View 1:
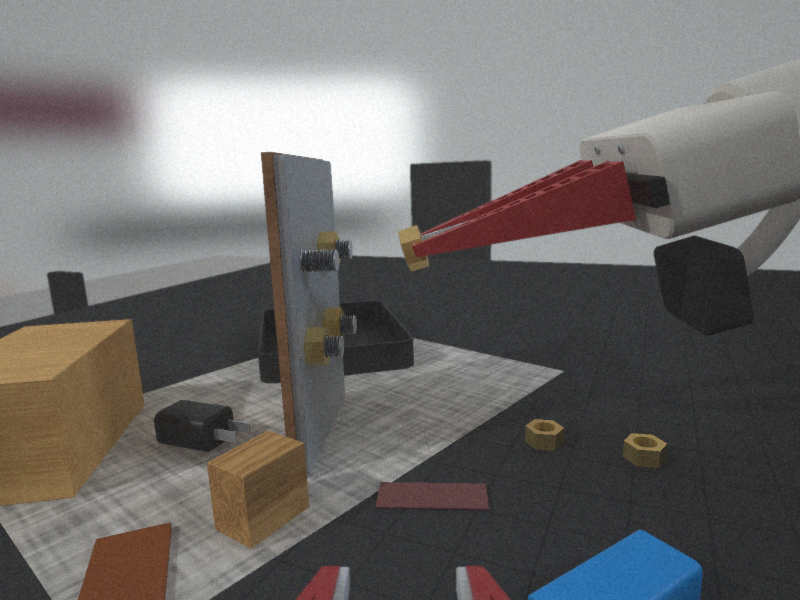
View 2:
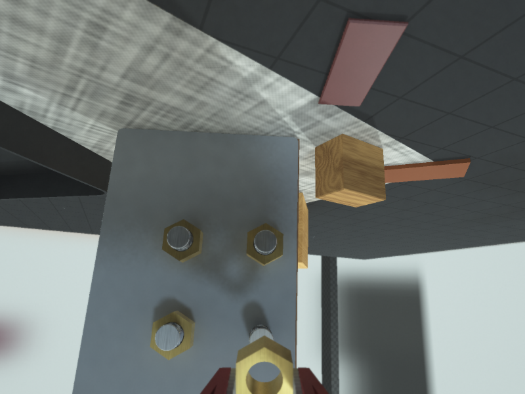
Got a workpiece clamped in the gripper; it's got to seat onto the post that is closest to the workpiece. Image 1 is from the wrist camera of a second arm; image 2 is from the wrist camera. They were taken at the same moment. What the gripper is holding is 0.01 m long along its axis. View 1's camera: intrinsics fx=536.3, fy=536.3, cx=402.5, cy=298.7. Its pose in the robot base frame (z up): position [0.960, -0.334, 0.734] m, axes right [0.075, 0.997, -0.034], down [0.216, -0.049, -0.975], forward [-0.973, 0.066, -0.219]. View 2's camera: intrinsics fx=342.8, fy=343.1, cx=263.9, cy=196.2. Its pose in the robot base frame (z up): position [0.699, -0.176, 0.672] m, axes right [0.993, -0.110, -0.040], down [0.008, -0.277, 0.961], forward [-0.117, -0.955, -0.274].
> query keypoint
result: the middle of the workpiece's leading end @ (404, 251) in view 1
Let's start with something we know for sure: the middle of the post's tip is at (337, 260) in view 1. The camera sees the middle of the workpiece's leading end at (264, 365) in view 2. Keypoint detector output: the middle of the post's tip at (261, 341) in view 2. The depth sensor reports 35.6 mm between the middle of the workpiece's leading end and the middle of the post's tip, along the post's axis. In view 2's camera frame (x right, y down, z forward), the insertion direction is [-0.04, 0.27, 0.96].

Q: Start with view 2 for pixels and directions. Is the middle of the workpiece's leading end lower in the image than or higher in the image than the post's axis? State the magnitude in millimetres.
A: Lower, 3.8 mm

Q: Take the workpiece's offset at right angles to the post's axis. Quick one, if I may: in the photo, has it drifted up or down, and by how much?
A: Down, 3.8 mm

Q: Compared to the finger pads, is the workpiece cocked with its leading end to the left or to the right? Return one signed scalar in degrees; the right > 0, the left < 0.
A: 0.0

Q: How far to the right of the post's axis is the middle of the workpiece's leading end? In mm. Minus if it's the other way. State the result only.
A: -0.1

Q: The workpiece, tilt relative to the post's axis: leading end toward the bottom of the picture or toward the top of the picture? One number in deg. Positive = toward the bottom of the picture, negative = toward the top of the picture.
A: -15.8
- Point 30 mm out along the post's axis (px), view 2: (264, 351)
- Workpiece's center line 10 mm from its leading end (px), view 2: (264, 379)
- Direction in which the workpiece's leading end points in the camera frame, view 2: [0.00, 0.00, 1.00]
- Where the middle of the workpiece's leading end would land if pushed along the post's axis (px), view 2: (261, 350)
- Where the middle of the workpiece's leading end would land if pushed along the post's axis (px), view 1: (336, 253)

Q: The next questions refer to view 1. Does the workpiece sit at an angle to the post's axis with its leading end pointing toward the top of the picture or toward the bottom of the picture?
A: Down

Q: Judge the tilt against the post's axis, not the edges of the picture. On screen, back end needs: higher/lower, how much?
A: Lower, 16.0°
